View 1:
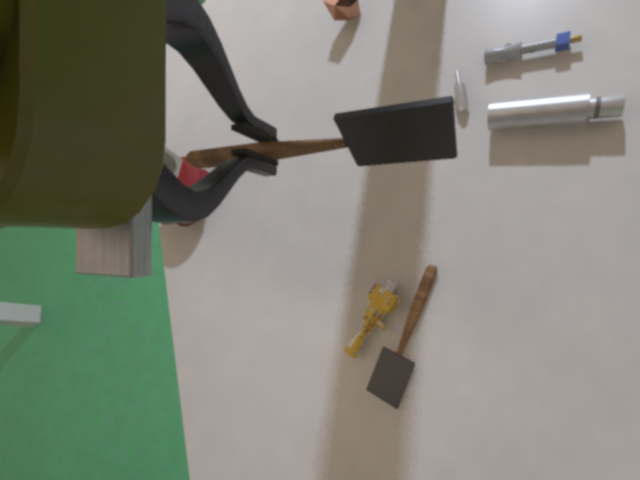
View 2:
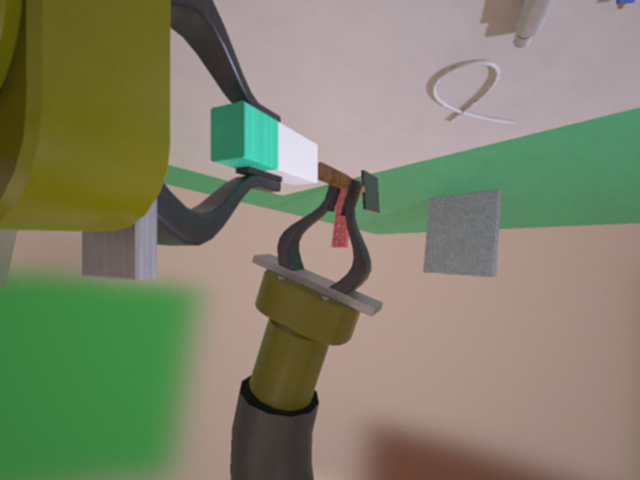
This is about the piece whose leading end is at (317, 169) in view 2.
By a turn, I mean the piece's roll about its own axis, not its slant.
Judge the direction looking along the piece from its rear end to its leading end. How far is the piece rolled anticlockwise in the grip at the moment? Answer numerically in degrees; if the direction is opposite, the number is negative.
-22

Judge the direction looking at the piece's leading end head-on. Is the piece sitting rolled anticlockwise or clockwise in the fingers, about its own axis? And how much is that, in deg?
anticlockwise, 22°

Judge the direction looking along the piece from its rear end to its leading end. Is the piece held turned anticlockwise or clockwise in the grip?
clockwise
